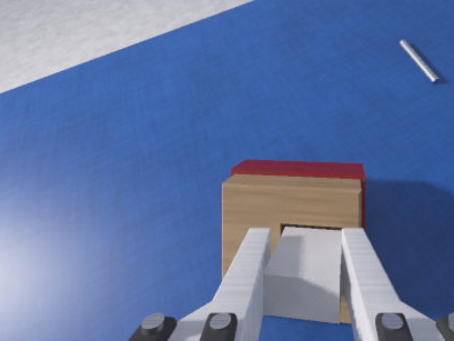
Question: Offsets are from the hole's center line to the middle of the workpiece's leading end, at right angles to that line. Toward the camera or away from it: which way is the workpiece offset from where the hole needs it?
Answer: Toward
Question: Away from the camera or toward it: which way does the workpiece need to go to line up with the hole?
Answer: away
